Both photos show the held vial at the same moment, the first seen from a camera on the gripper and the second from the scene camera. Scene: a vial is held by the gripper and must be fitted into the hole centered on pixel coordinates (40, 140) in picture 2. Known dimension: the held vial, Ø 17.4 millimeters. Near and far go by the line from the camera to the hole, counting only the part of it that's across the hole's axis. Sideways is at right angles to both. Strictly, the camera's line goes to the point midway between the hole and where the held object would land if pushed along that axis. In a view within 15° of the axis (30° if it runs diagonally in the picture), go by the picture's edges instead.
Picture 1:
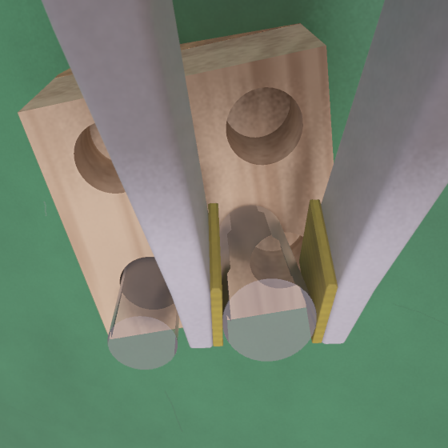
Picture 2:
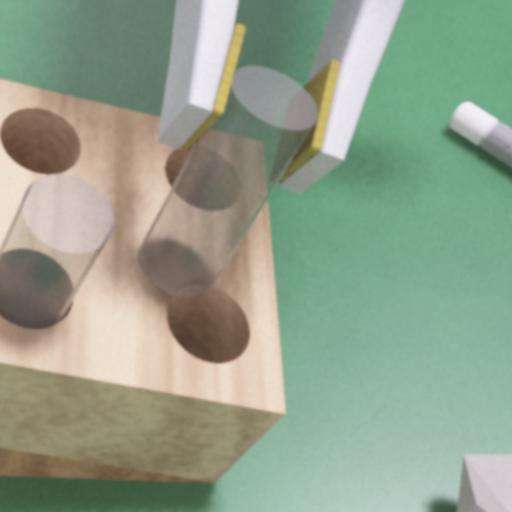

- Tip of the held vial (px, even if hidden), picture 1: (250, 235)
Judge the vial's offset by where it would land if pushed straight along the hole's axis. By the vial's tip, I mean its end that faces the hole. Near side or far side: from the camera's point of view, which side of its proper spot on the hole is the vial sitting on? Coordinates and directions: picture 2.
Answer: Near side
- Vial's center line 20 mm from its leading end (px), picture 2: (212, 203)
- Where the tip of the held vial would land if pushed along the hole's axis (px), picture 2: (172, 272)
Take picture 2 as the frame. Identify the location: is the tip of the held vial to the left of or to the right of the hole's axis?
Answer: Right
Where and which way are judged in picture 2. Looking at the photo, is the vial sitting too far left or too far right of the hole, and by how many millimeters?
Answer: Too far right, 38.5 mm
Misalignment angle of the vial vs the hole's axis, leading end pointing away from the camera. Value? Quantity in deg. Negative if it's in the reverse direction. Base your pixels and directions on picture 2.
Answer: -9
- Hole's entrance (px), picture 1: (111, 158)
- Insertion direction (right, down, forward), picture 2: [-0.31, 0.58, 0.76]
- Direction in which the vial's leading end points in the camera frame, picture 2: [-0.33, 0.69, 0.64]
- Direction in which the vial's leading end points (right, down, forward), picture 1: [0.00, -0.43, 0.90]
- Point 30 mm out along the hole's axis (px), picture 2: (81, 49)
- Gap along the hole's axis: 1.4 mm
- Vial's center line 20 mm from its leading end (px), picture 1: (256, 263)
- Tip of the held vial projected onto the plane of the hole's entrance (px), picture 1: (249, 233)
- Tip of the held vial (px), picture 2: (175, 268)
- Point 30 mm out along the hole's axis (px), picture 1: (89, 211)
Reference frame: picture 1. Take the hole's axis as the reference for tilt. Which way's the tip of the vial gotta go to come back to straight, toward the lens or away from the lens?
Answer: Toward
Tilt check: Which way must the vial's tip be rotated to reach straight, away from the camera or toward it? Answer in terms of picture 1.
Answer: The tip must be rotated 9° toward the camera.
